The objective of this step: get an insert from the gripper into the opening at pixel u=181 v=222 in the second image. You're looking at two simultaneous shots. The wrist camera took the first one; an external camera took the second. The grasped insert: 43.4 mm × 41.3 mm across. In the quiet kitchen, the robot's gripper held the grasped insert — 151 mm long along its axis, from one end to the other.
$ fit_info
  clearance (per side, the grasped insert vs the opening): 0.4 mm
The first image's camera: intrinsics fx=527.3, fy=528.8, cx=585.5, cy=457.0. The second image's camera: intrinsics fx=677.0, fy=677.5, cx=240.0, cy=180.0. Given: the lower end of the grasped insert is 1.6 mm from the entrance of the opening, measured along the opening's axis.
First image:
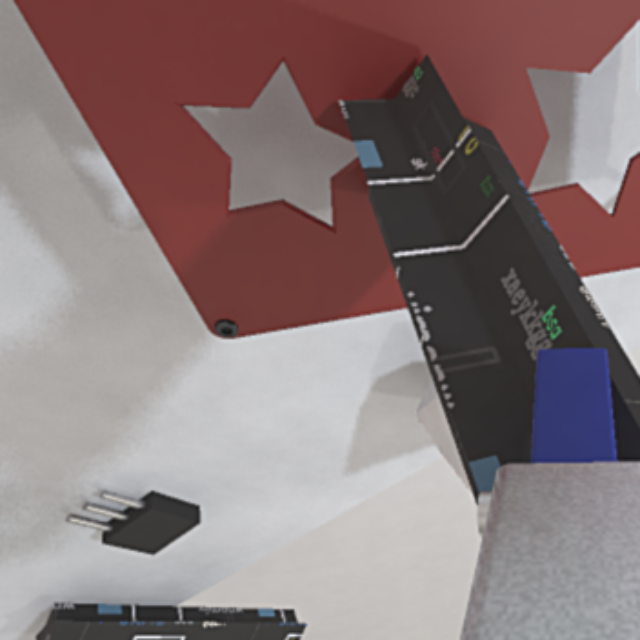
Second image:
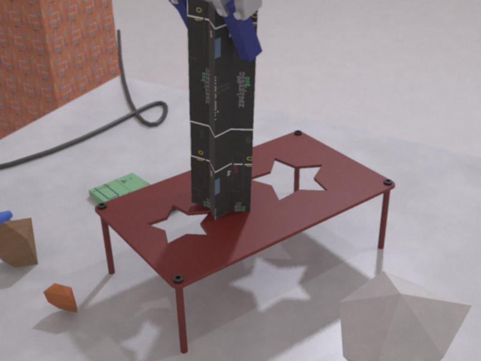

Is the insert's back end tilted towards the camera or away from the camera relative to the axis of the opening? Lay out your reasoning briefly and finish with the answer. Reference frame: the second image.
If it were straight, the insert would be seen about 57° from end-on
It's seen about 54° from end-on
Its back end leans 57 - 54 = 3° towards the camera, so its tip points away from the camera
Answer: Towards

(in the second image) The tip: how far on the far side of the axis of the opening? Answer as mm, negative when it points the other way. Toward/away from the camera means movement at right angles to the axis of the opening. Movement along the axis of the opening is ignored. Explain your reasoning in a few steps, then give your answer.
The second image: tip at (223, 201), opening at (181, 222)
The first image: tip at (417, 141), opening at (283, 158)
Let g be the gap along the axis, d the offset away from the second image's camera, and s the offset to the right in the second image
s ≈ 30.4 mm
In the second image it looks 13.0 mm out along the axis: 0.82 g + 0.57 d - 0.02 s = 13.0
In the first image it looks -5.3 mm out along the axis: 0.4 g - 0.83 d + 0.4 s = -5.3
Solving: g = 1.5 mm, d = 21.7 mm
Answer: 21.7

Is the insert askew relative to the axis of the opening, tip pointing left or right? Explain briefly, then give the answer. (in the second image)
Tip at (223, 201)
50 mm back along its center line: (223, 142)
If it were straight, that would be at (220, 140)
The difference has a component of 2.6 px right
At about 1.46 px/mm, that's 2.6 / 1.46 = 1.8 mm
Its back end leans asin(1.8 / 50) = 2° that way, so its tip points left
Answer: Left

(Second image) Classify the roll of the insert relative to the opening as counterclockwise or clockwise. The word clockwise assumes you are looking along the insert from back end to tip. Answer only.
Counterclockwise
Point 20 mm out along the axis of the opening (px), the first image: (291, 193)
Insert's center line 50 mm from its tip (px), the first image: (465, 243)
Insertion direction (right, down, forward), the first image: [-0.40, -0.76, 0.52]
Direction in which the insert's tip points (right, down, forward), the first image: [-0.39, -0.80, 0.46]
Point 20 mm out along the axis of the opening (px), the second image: (179, 198)
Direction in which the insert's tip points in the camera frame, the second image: [-0.02, 0.83, 0.56]
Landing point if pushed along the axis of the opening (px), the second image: (223, 203)
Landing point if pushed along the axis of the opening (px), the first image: (416, 139)

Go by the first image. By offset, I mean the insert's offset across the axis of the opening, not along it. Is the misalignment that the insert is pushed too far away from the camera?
Yes
